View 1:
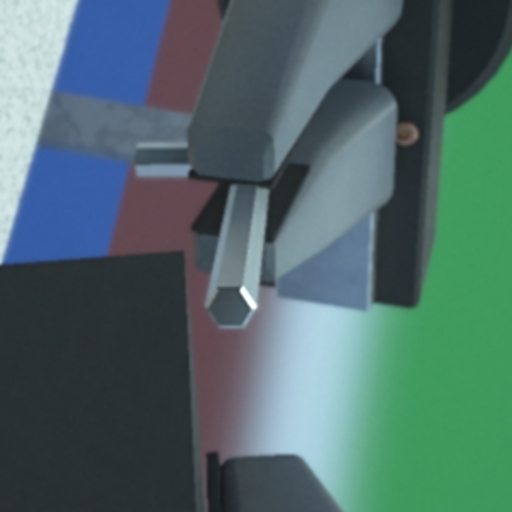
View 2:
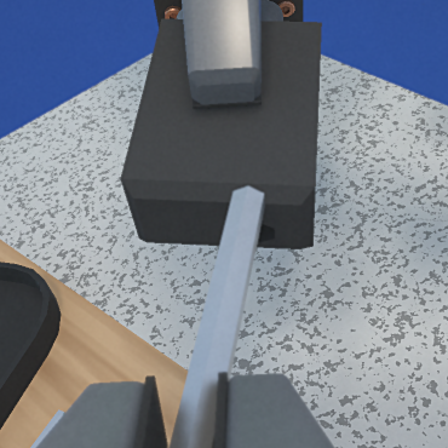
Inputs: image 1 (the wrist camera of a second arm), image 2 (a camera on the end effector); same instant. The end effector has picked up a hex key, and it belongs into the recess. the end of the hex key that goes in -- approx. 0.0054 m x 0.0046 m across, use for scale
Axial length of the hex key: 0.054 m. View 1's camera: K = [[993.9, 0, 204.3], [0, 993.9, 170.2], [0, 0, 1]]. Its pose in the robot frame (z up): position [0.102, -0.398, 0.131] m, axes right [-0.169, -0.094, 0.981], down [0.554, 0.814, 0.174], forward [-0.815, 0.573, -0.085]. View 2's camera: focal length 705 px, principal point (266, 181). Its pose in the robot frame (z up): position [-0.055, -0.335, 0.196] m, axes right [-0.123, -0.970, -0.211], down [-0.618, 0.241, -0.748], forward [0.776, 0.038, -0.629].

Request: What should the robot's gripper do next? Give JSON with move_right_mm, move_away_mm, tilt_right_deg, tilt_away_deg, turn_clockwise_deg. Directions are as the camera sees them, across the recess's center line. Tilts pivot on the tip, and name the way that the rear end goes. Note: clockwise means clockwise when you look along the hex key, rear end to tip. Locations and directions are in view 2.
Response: {"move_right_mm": 2.1, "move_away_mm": 14.6, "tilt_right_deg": 5, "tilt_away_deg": 7, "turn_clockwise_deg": 1}
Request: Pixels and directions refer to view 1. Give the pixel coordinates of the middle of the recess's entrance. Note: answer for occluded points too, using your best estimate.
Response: (83, 332)
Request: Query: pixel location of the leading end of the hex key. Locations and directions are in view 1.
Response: (230, 308)
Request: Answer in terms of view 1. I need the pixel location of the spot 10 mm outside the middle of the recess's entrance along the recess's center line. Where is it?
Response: (90, 284)
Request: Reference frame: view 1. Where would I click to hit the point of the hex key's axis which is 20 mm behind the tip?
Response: (242, 235)
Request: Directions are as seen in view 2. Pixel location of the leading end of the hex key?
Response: (249, 197)
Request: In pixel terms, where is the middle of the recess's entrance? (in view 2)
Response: (259, 232)
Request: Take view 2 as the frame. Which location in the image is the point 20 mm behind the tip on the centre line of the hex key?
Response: (225, 305)
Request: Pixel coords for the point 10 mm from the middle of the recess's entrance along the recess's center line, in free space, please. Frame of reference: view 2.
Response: (254, 284)
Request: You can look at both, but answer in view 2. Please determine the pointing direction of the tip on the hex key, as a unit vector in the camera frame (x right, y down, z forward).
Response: [0.14, -0.69, 0.71]
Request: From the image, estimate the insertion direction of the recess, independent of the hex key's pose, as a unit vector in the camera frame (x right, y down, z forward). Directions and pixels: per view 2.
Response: [0.07, -0.78, 0.62]
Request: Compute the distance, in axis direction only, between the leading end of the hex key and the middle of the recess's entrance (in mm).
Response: 3.6 mm
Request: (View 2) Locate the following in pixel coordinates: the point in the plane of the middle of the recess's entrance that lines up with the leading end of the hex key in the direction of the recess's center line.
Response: (251, 178)
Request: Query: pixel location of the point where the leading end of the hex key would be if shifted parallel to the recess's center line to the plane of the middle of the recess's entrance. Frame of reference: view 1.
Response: (232, 326)
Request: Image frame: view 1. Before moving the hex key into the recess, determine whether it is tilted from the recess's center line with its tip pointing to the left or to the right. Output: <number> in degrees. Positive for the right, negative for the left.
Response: -8
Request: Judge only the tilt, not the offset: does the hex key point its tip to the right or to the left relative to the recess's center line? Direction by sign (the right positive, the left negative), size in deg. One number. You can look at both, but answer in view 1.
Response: -8
